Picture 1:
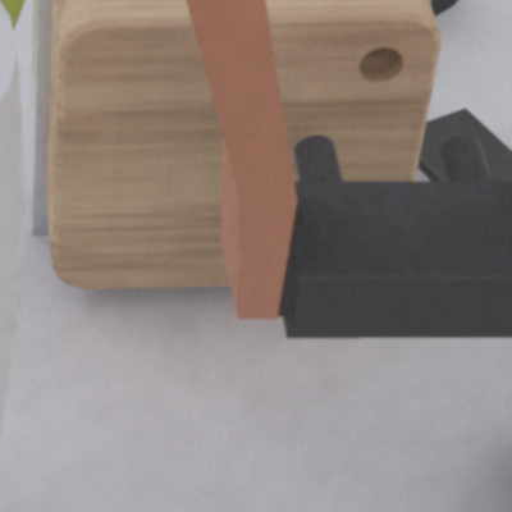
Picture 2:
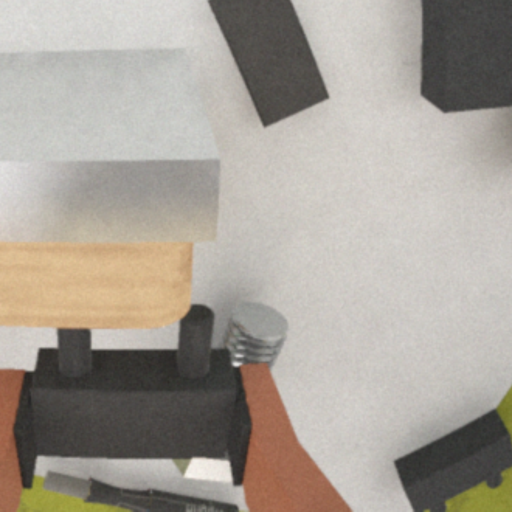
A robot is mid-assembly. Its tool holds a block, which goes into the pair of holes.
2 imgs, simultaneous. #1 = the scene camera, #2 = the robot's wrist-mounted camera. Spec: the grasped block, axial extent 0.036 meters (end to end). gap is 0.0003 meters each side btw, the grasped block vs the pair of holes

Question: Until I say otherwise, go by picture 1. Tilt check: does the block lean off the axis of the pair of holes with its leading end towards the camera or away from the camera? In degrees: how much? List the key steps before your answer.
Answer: If it were straight, the block would be seen about 43° from end-on
It's seen about 44° from end-on
Its tail end leans 44 - 43 = 1° away from the camera, so its leading end points towards the camera
Final answer: Towards, 1°

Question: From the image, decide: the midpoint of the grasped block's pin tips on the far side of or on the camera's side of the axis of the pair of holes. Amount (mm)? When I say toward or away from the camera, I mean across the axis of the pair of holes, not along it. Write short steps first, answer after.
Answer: Picture 1: leading end at (386, 147), pair of holes at (308, 66)
Picture 2: leading end at (135, 312), pair of holes at (63, 296)
Let g be the gap along the axis, d the offset away from picture 1's camera, and s the offset to the right in picture 1
s ≈ 8.7 mm
In picture 1 it looks 16.0 mm out along the axis: 0.64 g + 0.77 d - 0.02 s = 16.0
In picture 2 it looks 4.2 mm out along the axis: 0.82 g - 0.51 d + 0.25 s = 4.2
Solving: g = 10.2 mm, d = 12.5 mm
Final answer: Far side, 12.5 mm

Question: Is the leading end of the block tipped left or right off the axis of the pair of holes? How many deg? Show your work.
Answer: Leading end at (386, 147)
30 mm back along its center line: (420, 279)
If it were straight, that would be at (423, 276)
The difference has a component of 4.4 px left
At about 6.72 px/mm, that's 4.4 / 6.72 = 0.7 mm
Its tail end leans asin(0.7 / 30) = 1° that way, so its leading end points right
Final answer: Right, 1°

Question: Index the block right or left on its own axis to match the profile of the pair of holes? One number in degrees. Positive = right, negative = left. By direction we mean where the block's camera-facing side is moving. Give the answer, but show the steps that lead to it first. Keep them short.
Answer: Across its leading end, its midline runs from (294, 148) to (479, 147)
Matched to the pair of holes, that would run from (294, 149) to (479, 146)
So it's rolled about 1° right
Final answer: -1
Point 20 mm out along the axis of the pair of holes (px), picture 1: (328, 146)
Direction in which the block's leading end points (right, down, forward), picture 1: [-0.01, -0.68, 0.73]
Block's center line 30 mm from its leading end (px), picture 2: (132, 419)
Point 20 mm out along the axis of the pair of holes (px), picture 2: (69, 381)
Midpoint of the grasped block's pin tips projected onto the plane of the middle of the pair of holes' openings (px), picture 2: (135, 268)
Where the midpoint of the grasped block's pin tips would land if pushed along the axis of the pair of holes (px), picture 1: (375, 108)
